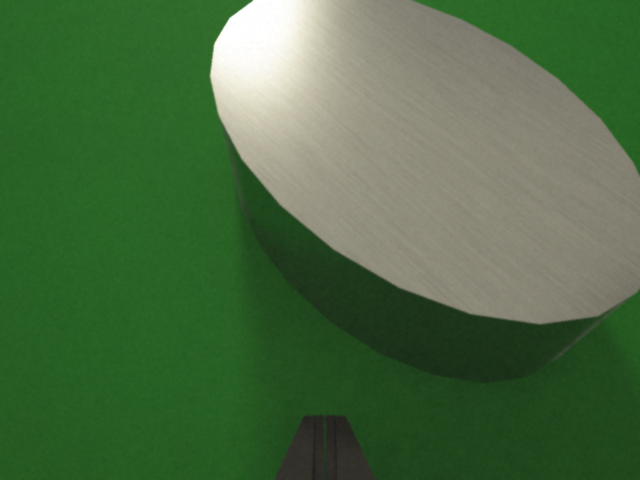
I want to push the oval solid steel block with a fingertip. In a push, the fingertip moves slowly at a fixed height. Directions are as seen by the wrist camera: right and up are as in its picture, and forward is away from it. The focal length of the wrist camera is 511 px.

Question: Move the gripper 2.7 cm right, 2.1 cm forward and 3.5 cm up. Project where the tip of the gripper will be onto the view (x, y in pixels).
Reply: (424, 266)

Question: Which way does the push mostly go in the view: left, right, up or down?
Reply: up

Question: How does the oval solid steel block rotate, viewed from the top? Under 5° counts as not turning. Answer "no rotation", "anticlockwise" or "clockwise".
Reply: anticlockwise

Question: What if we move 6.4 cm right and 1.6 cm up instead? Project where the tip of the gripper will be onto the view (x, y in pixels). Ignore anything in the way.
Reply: (600, 354)

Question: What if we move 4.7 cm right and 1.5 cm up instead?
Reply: (527, 354)

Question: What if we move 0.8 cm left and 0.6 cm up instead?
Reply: (291, 394)
